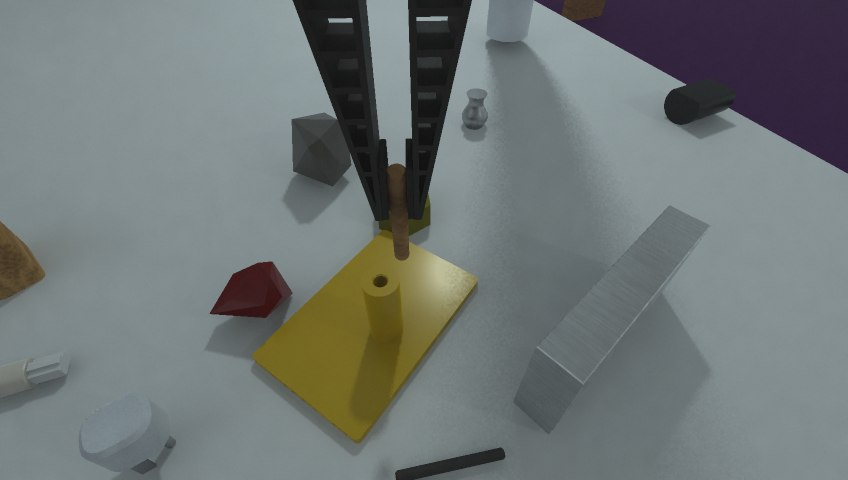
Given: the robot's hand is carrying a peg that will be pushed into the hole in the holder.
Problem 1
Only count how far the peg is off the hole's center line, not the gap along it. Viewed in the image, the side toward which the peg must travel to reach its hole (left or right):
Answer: Left
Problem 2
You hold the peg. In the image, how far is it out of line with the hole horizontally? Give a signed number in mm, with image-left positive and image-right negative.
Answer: -12 mm
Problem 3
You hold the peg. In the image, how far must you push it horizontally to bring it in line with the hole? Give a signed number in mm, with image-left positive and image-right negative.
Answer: +12 mm
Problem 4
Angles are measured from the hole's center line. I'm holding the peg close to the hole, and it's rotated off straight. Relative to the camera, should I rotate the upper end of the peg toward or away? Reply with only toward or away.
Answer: away
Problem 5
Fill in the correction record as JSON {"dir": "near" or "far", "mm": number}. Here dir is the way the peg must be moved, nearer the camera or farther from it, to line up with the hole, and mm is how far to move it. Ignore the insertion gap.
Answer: {"dir": "far", "mm": 3}
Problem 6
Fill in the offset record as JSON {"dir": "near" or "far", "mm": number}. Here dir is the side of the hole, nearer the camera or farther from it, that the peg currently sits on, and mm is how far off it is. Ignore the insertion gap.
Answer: {"dir": "near", "mm": 3}
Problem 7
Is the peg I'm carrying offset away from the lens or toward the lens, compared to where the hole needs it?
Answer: It's offset toward the lens.
